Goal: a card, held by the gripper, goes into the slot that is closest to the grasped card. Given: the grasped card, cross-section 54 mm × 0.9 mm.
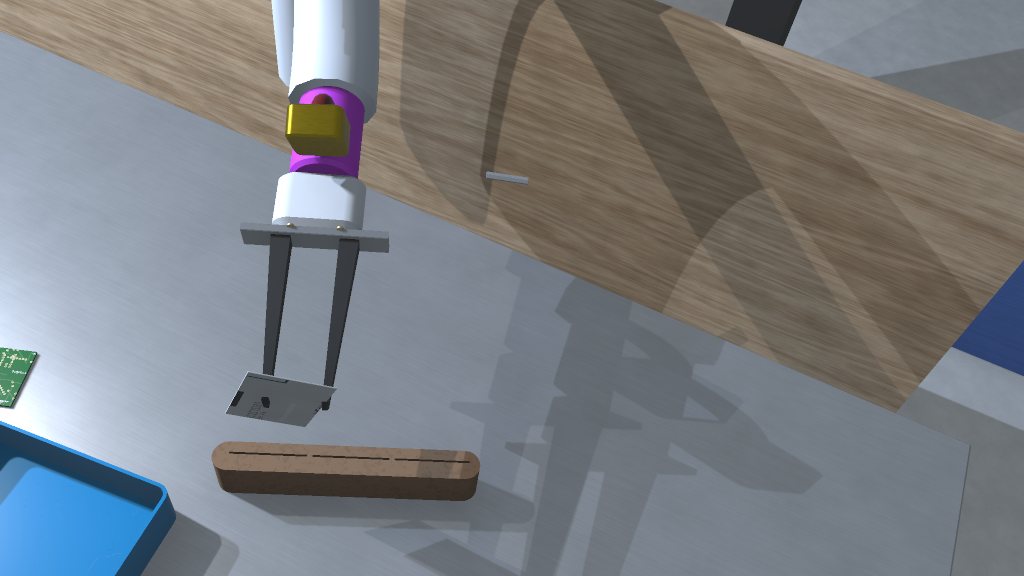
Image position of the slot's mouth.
[268, 454]
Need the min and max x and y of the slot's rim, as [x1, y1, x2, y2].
[230, 451, 306, 456]
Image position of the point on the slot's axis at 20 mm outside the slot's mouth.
[265, 440]
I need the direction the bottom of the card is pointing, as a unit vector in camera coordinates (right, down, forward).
[-0.41, 0.40, 0.82]
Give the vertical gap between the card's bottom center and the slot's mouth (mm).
44.1 mm
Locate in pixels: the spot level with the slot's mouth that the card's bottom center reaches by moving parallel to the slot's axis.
[271, 451]
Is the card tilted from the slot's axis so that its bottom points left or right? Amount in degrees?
left, 13 degrees
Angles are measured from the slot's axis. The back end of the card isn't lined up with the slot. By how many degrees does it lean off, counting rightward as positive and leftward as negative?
+13°
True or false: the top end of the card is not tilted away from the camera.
True
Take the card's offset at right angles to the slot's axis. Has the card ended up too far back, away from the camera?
Yes
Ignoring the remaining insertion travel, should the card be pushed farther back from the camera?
No.
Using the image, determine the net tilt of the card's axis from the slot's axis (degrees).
22 degrees
